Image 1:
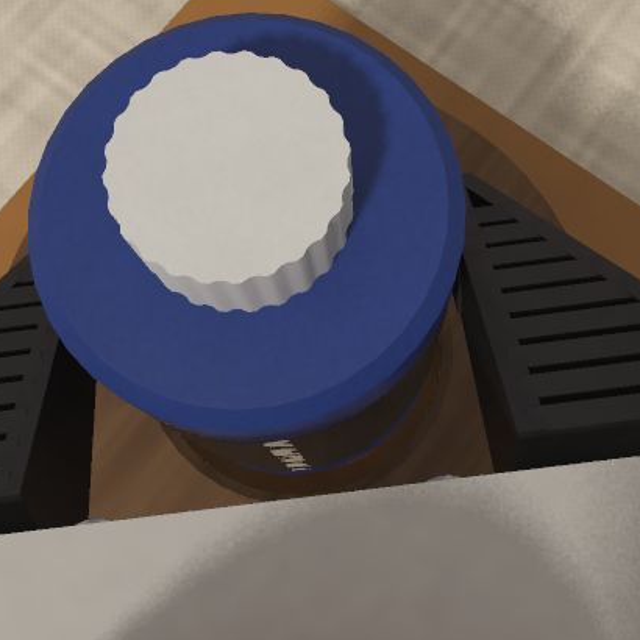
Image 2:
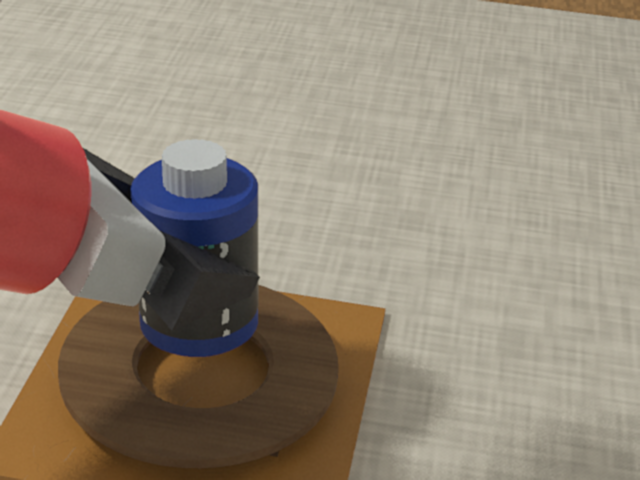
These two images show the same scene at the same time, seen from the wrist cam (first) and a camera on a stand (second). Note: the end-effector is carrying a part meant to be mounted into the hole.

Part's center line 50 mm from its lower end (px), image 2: (196, 221)
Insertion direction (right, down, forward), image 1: [0.02, 0.30, 0.95]
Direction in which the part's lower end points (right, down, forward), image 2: [-0.03, 0.84, 0.55]
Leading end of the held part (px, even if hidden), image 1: (292, 331)
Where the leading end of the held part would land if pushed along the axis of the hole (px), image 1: (296, 354)
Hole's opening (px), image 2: (203, 359)
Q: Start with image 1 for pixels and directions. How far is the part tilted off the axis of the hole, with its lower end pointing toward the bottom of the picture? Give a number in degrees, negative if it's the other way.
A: -0.7
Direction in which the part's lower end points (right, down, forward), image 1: [0.06, 0.28, 0.96]
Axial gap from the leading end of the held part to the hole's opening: 20 mm
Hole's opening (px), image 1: (297, 345)
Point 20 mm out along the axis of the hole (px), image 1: (293, 321)
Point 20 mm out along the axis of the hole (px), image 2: (203, 323)
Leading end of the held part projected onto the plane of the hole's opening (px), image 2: (199, 360)
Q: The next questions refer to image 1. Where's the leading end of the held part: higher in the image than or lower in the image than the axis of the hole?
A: Lower
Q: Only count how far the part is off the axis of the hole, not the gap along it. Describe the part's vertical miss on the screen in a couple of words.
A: Too far down
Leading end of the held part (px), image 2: (199, 323)
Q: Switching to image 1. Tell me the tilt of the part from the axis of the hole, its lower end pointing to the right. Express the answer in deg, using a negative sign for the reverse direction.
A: 2.4
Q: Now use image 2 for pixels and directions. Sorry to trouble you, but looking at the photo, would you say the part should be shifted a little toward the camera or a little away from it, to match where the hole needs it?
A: away
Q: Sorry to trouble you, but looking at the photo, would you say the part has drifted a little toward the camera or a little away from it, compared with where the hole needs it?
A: toward
